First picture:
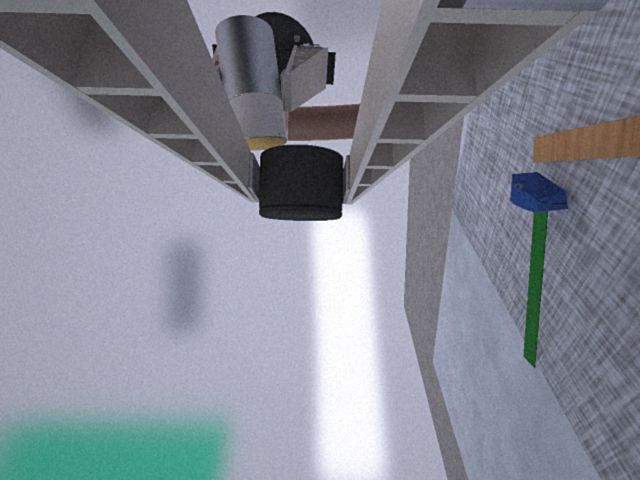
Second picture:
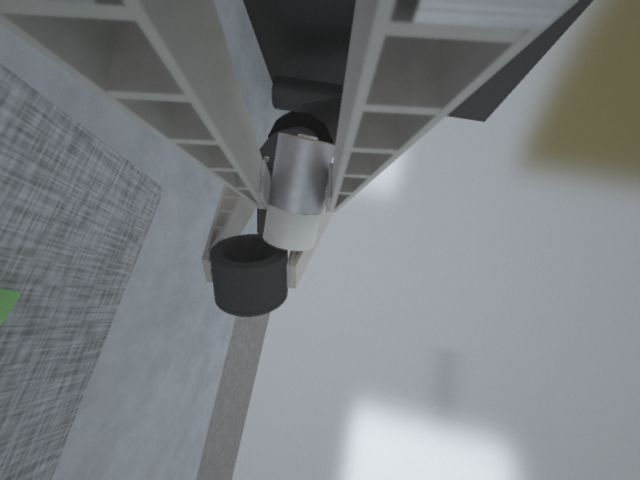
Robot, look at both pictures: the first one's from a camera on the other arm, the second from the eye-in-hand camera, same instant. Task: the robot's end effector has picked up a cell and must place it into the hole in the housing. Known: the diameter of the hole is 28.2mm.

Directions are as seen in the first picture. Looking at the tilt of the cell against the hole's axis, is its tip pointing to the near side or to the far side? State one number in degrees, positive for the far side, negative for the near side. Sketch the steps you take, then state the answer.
Tip at (260, 144)
50 mm back along its center line: (244, 33)
If it were straight, that would be at (262, 40)
The difference has a component of 6.4 px to the near side
At about 1.51 px/mm, that's 6.4 / 1.51 = 4.2 mm
Its tail end leans asin(4.2 / 50) = 5° that way, so its tip points to the far side
=> 5
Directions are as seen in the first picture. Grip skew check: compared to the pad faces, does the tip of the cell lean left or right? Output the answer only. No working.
right
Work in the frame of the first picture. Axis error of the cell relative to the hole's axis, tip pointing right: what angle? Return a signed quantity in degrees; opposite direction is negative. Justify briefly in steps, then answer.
Tip at (260, 144)
50 mm back along its center line: (244, 33)
If it were straight, that would be at (262, 40)
The difference has a component of 17.4 px left
At about 2.19 px/mm, that's 17.4 / 2.19 = 7.9 mm
Its tail end leans asin(7.9 / 50) = 9° that way, so its tip points right
=> 9
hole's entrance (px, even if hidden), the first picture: (302, 158)
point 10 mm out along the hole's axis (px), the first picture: (302, 137)
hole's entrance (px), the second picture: (249, 249)
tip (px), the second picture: (288, 240)
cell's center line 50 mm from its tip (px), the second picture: (307, 138)
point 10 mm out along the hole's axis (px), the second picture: (248, 231)
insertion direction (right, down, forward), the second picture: [-0.05, 0.91, 0.42]
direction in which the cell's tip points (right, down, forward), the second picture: [-0.20, 0.92, 0.32]
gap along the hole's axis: 6.1 mm
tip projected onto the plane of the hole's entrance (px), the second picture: (288, 251)
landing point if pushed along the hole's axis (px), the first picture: (259, 157)
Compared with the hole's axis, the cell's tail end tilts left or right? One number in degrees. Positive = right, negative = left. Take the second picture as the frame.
10
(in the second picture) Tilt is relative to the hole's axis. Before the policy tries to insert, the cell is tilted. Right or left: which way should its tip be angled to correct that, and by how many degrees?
Right, 10 degrees
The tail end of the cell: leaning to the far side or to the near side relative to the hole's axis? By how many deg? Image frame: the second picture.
far side, 4 degrees
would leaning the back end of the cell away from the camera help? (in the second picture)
no
